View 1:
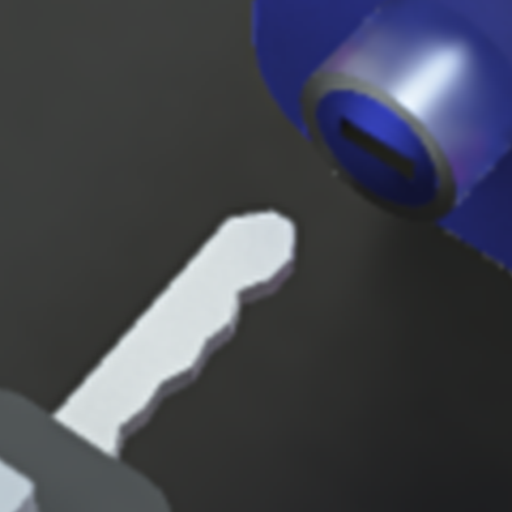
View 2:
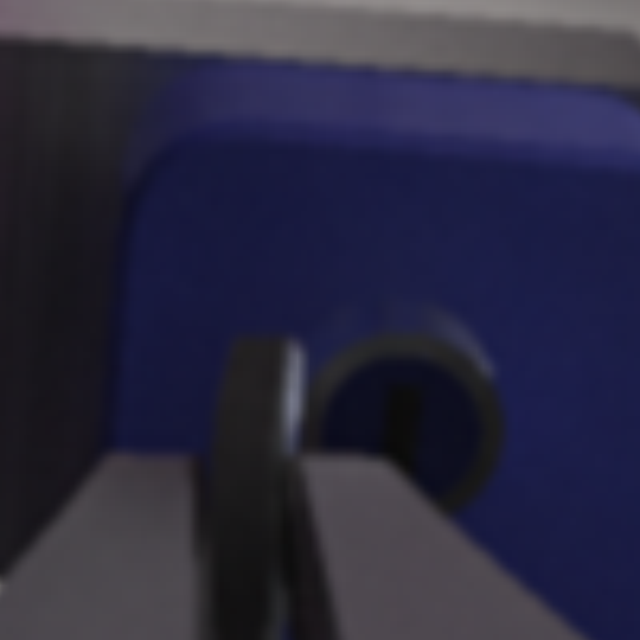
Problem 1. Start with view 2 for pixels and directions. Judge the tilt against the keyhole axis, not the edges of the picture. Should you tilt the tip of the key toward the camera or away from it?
toward
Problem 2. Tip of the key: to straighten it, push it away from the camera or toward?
Toward
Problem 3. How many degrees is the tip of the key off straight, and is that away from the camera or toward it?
1.6°, away from the camera
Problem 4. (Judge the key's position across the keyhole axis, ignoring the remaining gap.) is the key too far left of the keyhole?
yes
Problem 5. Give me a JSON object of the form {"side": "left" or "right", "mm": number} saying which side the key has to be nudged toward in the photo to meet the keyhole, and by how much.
{"side": "right", "mm": 8.9}
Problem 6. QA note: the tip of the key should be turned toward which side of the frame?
Left
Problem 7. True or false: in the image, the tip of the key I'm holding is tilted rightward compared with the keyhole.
True
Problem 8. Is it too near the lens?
Yes
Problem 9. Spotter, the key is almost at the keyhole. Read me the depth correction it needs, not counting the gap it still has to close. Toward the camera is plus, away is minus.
-9.0 mm
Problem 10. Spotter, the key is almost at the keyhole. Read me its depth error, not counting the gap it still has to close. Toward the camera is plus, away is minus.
+9.0 mm
